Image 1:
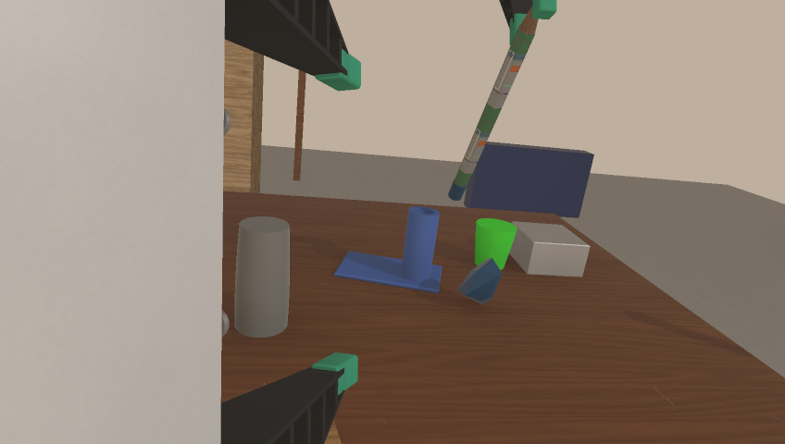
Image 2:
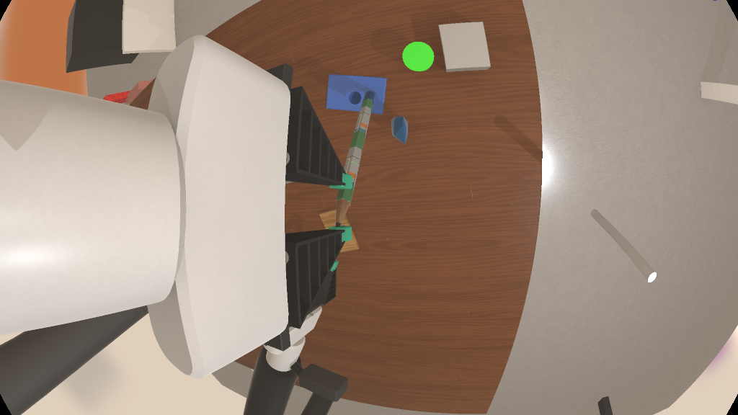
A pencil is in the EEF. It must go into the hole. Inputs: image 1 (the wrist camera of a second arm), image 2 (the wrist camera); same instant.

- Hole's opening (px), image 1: [424, 211]
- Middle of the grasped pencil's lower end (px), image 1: [454, 196]
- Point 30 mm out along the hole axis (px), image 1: [430, 169]
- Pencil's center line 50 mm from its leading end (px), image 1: [477, 143]
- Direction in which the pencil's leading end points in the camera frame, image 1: [-0.19, 0.62, 0.76]
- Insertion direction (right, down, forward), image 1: [-0.11, 0.94, 0.32]
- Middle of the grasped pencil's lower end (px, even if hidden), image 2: [370, 95]
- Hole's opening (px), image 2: [355, 97]
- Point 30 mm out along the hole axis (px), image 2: [343, 97]
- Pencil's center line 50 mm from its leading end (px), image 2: [362, 125]
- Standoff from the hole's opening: 12 mm
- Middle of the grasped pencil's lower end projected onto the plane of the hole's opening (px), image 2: [373, 95]
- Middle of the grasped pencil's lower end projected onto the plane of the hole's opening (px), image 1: [451, 213]
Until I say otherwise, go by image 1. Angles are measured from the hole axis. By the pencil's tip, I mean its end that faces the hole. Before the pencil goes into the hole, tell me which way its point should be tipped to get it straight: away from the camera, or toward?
Toward
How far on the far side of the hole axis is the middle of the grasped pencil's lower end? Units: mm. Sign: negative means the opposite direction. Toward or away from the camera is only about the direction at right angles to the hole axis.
4
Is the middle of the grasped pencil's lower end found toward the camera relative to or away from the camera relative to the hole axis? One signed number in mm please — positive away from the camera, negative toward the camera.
4
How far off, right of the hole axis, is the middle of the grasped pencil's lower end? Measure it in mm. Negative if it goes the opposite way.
19
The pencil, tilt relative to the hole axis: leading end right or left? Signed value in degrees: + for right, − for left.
-9
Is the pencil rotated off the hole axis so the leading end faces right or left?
Left
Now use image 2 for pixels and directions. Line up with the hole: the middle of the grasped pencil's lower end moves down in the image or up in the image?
Down
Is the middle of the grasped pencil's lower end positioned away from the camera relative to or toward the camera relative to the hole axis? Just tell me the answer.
Toward
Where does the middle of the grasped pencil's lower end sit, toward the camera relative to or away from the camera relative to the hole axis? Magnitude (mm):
Toward, 19 mm
